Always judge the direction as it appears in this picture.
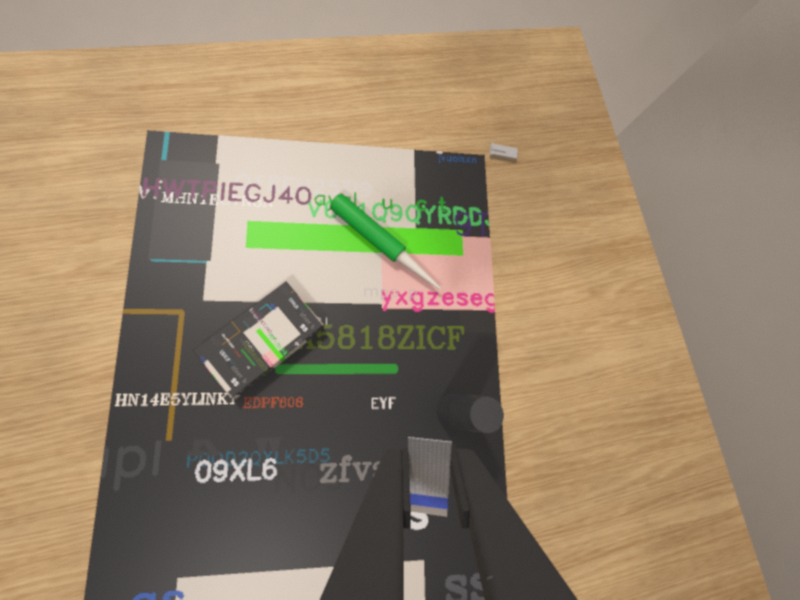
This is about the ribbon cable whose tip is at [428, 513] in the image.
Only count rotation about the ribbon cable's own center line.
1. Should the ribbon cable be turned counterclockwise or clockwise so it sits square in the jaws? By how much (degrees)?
9 deg counterclockwise
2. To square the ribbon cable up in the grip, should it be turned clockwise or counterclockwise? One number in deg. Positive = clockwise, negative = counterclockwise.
-9
